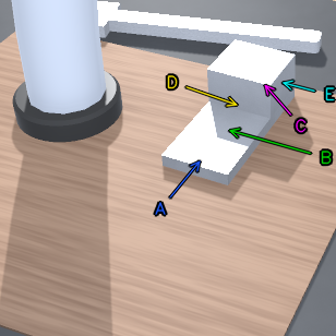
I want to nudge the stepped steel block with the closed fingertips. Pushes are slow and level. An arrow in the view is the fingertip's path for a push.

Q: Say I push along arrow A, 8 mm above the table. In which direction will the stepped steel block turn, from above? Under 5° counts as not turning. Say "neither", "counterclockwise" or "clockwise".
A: neither
